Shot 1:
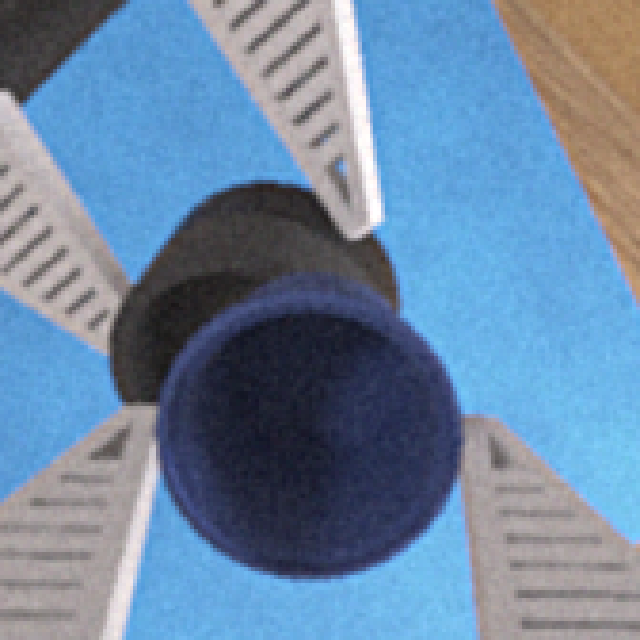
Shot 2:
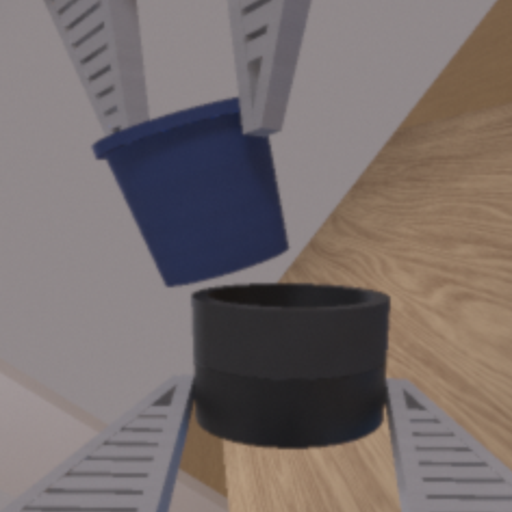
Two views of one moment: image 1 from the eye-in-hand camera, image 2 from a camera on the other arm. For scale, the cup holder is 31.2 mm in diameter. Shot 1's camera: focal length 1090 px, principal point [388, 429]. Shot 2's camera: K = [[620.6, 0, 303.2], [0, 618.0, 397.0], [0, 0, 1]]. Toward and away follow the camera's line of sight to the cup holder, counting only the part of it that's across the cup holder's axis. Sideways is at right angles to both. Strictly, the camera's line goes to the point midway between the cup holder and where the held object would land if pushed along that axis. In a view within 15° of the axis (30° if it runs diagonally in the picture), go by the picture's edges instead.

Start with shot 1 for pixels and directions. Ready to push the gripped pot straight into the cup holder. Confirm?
Not yet. Swing the gripped pot's tail end 4° to the left and 16° away from the viewer, pivoting on its leading end. Shift the gripped pot 8 mm to the left and 10 mm away from the viewer. Then push it straight in.

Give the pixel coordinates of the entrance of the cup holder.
[241, 378]

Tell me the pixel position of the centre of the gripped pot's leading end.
[316, 367]

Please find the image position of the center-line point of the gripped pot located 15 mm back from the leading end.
[313, 407]

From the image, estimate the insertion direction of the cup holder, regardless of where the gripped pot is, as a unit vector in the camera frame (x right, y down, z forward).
[0.14, -0.55, 0.82]

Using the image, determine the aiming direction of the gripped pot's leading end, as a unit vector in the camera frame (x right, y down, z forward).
[-0.04, -0.36, 0.93]

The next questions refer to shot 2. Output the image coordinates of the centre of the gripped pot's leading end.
[227, 265]

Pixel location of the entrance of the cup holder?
[291, 294]

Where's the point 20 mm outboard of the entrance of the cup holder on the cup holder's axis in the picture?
[292, 182]

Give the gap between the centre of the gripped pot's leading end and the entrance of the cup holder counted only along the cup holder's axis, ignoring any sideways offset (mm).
5

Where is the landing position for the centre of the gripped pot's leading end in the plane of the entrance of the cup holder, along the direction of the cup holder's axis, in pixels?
[227, 291]

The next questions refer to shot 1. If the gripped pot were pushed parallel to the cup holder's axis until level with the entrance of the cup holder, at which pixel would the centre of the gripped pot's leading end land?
[323, 348]
